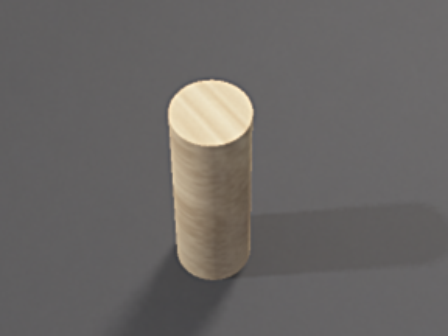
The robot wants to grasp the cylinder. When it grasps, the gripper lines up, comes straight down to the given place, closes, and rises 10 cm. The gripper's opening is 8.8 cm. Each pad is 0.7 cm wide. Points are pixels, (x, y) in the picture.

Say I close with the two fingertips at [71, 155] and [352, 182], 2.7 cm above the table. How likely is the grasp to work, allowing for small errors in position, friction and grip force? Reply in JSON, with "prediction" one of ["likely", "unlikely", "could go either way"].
{"prediction": "could go either way"}
